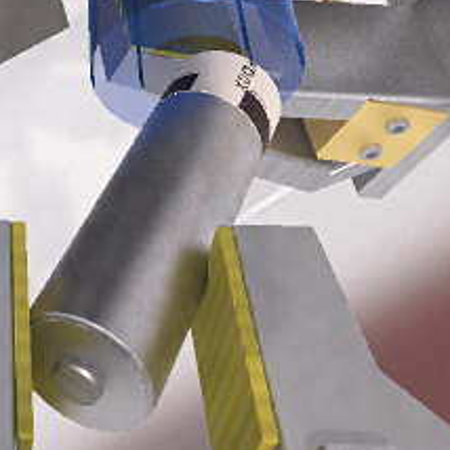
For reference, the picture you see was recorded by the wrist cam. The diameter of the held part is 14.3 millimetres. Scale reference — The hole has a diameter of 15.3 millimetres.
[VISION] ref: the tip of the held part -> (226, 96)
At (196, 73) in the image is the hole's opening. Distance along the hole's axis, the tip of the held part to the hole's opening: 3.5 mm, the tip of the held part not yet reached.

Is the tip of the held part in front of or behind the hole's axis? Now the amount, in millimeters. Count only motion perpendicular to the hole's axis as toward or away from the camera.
behind, 1 mm
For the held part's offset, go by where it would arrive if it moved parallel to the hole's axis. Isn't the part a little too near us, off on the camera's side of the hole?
No
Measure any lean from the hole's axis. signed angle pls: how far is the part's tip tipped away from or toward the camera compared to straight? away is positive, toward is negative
+19.2°
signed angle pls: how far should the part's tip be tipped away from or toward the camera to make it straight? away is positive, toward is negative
-19.2°
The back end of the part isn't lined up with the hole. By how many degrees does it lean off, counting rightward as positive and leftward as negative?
-20.5°
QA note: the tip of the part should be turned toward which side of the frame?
Left
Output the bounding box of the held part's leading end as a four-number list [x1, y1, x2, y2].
[174, 49, 281, 141]
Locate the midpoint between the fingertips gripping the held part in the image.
(111, 270)
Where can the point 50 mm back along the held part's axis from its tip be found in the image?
(80, 376)
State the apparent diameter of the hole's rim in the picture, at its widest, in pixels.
115 px
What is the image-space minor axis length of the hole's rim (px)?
74 px
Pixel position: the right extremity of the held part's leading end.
(281, 100)
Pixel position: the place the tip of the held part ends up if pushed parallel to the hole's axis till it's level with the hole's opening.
(223, 76)
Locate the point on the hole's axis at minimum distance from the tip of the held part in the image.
(198, 93)
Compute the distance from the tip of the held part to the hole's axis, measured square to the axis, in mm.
4 mm
